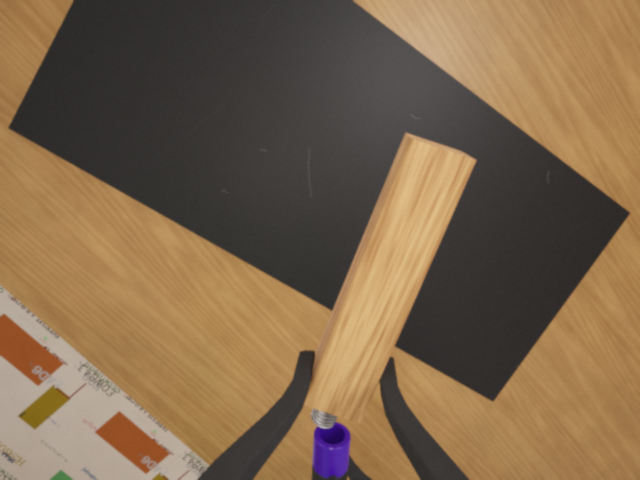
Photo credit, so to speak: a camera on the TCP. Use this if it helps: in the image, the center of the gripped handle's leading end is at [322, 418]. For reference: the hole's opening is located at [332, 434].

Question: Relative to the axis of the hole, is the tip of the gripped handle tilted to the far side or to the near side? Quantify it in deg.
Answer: Far side, 4°
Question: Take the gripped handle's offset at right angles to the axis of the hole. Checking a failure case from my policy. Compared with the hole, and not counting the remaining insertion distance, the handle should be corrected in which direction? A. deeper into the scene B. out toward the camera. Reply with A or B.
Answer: A
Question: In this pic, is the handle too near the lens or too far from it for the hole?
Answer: Too near
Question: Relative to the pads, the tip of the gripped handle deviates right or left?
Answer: Left
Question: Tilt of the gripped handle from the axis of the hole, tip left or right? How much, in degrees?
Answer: Left, 15°
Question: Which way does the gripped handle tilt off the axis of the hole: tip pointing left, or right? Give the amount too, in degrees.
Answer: Left, 15°
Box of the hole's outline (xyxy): [319, 424, 345, 444]
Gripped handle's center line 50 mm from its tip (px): [367, 312]
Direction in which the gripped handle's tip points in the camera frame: [-0.30, 0.88, 0.37]
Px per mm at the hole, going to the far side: 1.9
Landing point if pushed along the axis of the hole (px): [321, 440]
